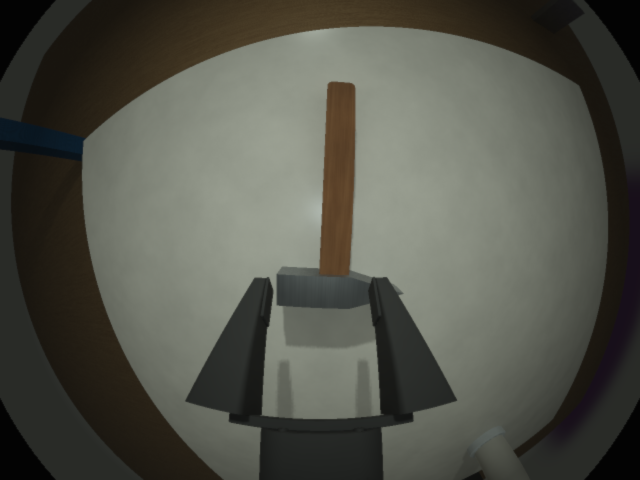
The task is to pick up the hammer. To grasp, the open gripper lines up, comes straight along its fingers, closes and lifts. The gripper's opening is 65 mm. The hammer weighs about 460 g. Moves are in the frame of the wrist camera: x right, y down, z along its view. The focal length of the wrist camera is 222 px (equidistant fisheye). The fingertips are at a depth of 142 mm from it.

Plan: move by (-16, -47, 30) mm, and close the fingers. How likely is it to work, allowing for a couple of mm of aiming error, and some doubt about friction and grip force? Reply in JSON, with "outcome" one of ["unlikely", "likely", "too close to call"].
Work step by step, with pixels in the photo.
Open fingertips: (260, 218) and (341, 217)
Their height above the table: 13 mm
Way in: a finger hits the hammer at (344, 238).
Answer: {"outcome": "unlikely"}

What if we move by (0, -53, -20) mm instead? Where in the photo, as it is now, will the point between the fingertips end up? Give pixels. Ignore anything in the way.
(321, 197)

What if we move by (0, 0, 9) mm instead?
(320, 281)

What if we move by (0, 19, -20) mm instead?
(320, 323)
